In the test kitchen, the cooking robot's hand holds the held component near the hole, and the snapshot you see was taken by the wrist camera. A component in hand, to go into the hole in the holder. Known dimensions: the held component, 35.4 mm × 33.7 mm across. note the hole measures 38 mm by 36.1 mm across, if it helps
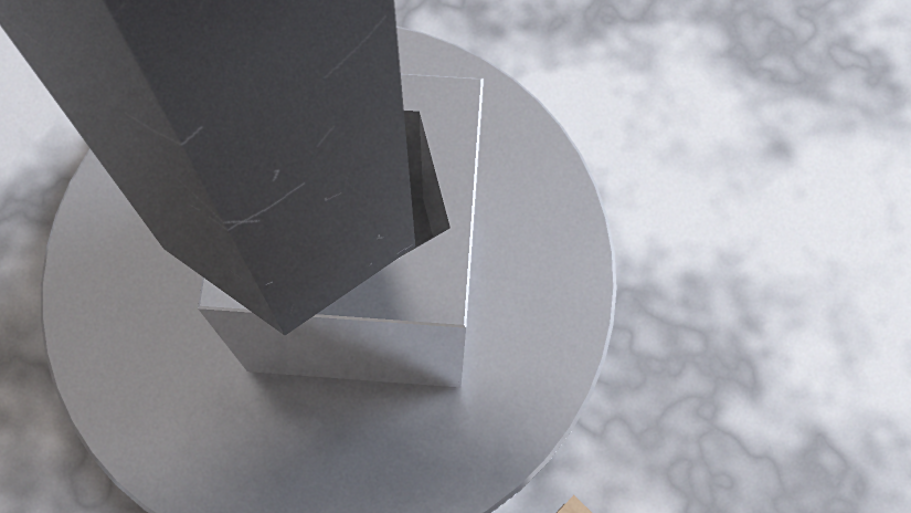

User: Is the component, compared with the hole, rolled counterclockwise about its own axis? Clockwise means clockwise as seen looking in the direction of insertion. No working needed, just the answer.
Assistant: yes
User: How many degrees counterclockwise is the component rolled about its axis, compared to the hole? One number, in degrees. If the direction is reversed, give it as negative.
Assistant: 4.7
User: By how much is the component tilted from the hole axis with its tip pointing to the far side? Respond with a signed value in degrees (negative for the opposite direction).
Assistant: -1.2
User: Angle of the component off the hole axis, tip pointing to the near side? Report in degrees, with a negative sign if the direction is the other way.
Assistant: 1.2
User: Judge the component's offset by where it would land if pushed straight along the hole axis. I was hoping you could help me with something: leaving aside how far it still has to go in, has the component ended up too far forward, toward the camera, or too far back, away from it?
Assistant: forward
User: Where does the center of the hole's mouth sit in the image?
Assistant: [345, 188]
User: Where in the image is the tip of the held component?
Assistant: [290, 210]
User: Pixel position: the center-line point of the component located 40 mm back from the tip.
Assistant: [232, 50]
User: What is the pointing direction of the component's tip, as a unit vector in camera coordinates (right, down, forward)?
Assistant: [0.03, 0.33, 0.94]
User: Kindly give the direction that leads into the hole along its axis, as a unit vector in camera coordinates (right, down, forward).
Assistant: [0.02, 0.32, 0.95]
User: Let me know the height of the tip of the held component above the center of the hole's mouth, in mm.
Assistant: 30.1 mm
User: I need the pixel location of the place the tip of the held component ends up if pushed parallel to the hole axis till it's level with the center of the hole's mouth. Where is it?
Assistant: [316, 279]
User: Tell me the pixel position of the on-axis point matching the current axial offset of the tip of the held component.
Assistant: [326, 103]
